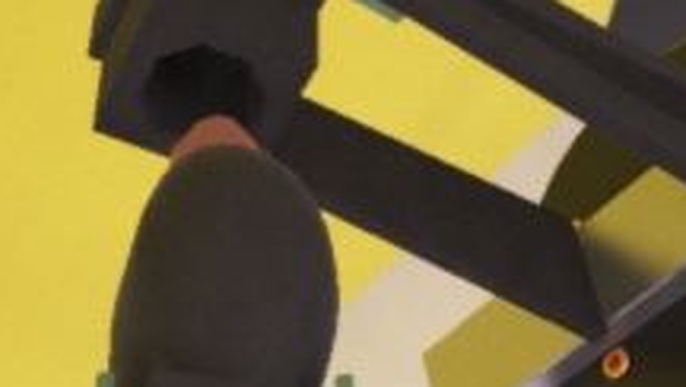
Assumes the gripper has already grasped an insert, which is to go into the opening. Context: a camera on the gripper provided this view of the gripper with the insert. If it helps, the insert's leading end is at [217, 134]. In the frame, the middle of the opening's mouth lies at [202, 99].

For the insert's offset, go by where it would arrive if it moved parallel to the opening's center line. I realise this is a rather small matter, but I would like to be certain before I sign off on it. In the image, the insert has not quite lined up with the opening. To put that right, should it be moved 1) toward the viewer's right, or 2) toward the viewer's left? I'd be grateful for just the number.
2

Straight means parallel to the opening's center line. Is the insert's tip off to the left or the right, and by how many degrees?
The left, 3.1°

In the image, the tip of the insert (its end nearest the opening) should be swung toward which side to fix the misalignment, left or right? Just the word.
right

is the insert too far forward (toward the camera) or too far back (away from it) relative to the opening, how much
too far back, 0.8 mm

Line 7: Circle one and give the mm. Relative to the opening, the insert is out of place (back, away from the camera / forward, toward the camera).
Back, away from the camera, 0.8 mm

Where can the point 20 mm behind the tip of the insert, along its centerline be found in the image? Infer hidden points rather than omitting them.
[219, 267]

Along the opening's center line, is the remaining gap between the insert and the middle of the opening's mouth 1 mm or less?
No

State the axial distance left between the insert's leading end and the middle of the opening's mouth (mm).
4.6 mm

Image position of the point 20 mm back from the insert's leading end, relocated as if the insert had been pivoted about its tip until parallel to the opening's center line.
[208, 268]

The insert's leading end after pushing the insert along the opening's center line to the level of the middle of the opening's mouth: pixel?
[219, 107]
